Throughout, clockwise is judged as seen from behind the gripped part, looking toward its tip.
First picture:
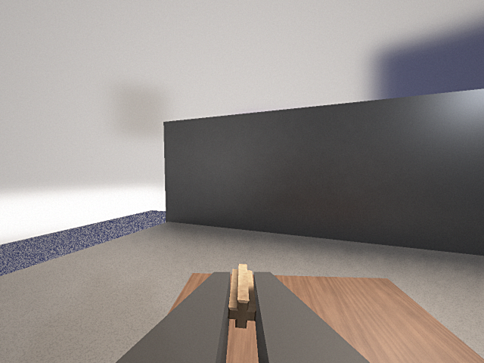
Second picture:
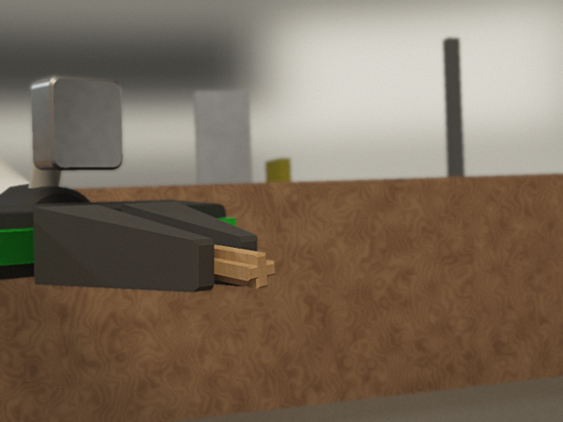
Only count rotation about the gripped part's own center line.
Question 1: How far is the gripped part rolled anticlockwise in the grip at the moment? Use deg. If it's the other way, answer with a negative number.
-5
